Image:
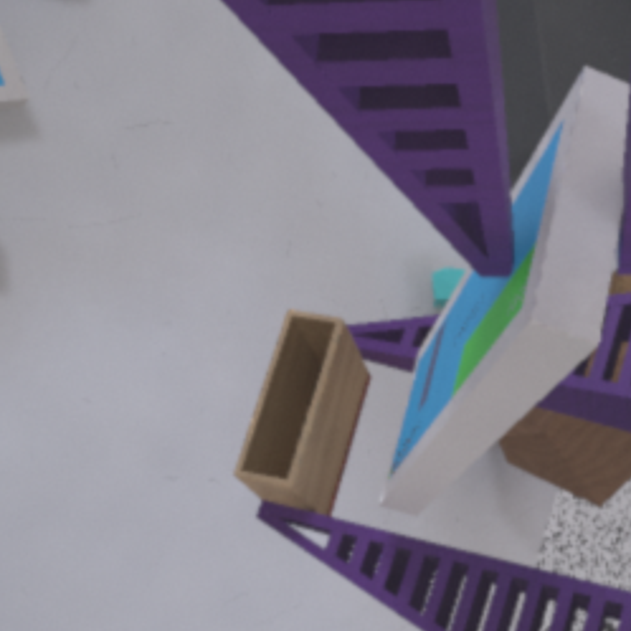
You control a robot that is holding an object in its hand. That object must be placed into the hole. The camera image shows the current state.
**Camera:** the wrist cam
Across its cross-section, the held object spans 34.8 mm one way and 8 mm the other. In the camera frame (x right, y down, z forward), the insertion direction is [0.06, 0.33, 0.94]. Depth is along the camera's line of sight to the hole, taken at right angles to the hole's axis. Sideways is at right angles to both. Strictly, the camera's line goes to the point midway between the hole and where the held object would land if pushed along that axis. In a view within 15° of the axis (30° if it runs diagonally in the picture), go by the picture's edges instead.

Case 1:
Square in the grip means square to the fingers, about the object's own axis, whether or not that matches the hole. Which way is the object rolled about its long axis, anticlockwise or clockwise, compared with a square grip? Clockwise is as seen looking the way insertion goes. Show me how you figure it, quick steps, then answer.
Across its leading end, its midline runs from x=398, y=427 to x=435, y=438
Square in the fingers, that would run from x=398, y=430 to x=435, y=434
So it's rolled about 11° clockwise
Final answer: clockwise

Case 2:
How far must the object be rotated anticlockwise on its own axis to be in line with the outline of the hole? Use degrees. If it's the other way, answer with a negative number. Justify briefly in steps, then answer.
Across its leading end, its midline runs from x=398, y=427 to x=435, y=438
Matched to the hole, that would run from x=398, y=426 to x=435, y=438
So it's rolled about 1° anticlockwise
Final answer: -1

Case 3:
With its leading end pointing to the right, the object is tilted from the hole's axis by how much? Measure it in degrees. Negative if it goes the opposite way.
-16

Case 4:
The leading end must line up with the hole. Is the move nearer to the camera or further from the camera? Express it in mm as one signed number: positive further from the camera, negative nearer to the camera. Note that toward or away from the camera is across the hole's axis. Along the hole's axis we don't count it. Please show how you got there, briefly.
Leading end at x=417, y=432, hole at x=289, y=394
Gap along the axis ≈ 1.9 mm
Pushed straight in, it lands at x=418, y=435
Its miss has a component of 100.0 px nearer to the camera
Scale that way ≈ 4.27 px/mm
Offset = 100.0 / 4.27 = 23.4 mm
Final answer: 23.4

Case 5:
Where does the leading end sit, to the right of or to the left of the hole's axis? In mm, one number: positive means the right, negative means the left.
18.9

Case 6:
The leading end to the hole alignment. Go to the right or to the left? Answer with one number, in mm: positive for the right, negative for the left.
-18.9

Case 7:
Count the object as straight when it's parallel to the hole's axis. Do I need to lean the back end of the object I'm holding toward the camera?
No.
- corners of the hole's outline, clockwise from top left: x=291, y=314, x=336, y=322, x=287, y=480, x=240, y=470
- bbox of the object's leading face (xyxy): [378, 353, 453, 516]
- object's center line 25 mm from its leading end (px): x=446, y=393
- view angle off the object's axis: 21 degrees
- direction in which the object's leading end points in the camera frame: [-0.30, 0.27, 0.91]
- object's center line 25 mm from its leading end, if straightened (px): x=396, y=384
